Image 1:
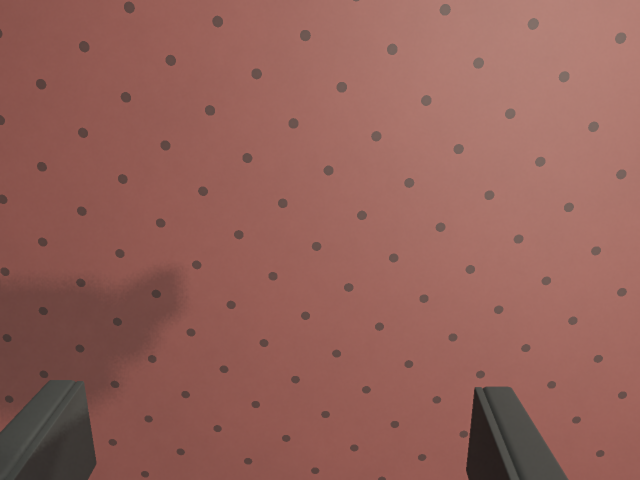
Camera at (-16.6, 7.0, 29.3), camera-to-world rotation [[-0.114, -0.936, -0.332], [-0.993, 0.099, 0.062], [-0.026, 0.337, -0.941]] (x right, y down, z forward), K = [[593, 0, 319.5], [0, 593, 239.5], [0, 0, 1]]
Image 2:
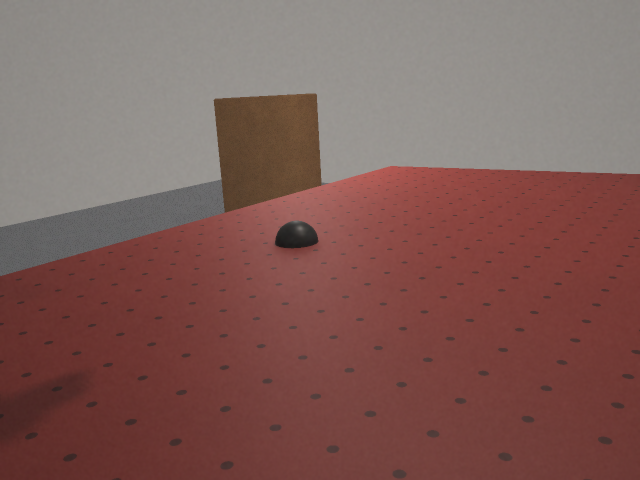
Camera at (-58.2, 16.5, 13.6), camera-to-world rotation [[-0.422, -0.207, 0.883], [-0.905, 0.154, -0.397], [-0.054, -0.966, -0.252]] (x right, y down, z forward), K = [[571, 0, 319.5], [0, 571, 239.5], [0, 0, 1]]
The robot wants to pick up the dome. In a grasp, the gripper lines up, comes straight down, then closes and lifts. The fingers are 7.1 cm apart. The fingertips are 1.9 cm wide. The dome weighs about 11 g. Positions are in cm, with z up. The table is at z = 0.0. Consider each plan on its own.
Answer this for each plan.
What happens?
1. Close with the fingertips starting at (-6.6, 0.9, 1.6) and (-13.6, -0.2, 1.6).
The fingers miss it, and close on air.
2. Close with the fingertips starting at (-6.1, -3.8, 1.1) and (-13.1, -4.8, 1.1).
It slips out of the fingers as they lift.
